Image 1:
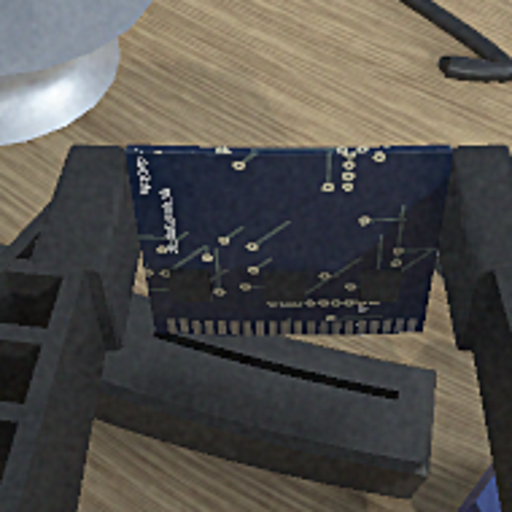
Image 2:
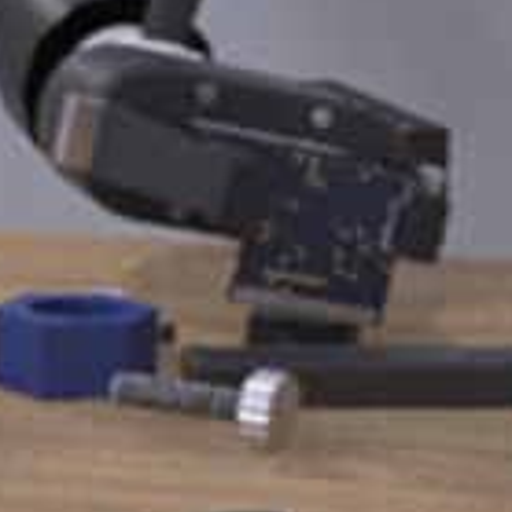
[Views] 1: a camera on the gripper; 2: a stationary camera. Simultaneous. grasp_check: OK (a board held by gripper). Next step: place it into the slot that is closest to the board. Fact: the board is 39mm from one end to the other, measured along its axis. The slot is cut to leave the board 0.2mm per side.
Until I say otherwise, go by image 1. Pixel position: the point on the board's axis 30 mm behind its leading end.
(289, 202)
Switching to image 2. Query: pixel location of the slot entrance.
(301, 356)
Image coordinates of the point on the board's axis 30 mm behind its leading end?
(332, 199)
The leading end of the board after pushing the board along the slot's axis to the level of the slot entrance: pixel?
(301, 356)
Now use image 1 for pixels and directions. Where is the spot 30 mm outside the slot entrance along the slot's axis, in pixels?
(315, 263)
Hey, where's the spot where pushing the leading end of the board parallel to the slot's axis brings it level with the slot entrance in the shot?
(276, 367)
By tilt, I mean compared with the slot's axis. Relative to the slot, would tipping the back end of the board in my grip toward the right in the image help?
Yes
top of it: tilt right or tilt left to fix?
right
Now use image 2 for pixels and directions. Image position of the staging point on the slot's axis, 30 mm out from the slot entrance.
(306, 240)
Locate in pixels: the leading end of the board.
(303, 313)
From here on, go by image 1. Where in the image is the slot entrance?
(276, 367)
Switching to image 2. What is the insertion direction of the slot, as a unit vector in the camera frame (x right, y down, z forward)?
[-0.04, 0.97, 0.25]
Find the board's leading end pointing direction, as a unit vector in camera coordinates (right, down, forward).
[-0.24, 0.95, 0.21]
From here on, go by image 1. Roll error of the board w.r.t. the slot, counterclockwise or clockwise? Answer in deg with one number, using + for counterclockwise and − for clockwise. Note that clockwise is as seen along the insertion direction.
+10
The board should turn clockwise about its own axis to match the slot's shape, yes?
Yes
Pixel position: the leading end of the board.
(289, 332)
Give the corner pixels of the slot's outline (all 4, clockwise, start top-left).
(155, 327), (399, 391), (397, 400), (152, 336)
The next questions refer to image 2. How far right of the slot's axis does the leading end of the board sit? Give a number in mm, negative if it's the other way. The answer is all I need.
+0.1
